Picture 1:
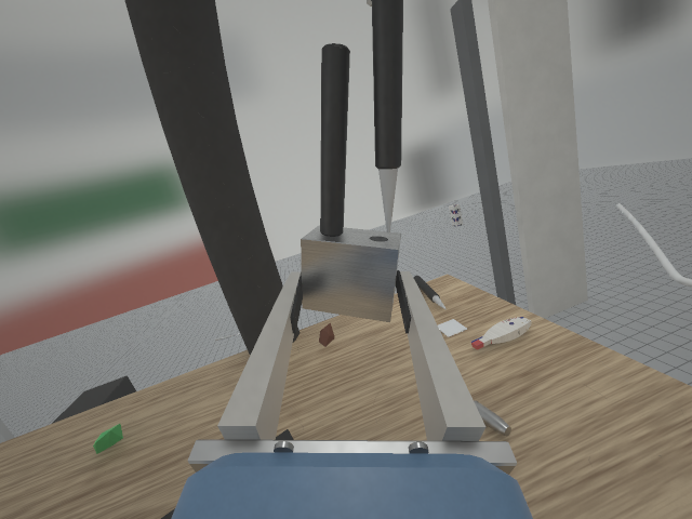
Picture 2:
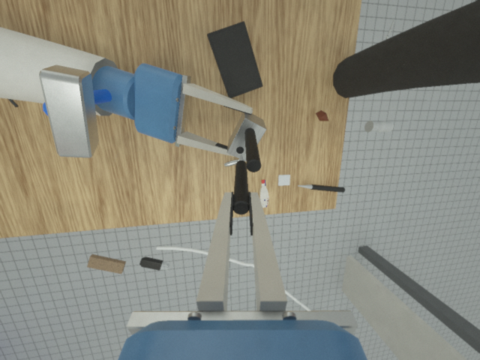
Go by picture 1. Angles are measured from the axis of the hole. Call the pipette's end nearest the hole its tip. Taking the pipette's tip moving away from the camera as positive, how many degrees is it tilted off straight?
3°
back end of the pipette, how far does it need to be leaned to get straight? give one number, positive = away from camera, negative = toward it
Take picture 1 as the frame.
+3°
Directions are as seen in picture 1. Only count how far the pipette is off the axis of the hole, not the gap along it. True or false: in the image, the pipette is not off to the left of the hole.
True
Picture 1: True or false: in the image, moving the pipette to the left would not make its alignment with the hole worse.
True
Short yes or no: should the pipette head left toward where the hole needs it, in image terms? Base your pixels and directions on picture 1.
Yes
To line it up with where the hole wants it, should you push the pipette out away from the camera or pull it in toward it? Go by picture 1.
Pull in
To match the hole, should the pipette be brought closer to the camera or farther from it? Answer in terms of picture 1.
Closer
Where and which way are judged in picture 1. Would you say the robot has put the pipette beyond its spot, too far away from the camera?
Yes
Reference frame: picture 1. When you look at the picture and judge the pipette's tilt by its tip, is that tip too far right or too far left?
The tip is too far right.
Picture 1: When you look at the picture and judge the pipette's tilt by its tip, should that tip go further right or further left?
The tip should go further left.
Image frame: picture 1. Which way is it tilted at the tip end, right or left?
right
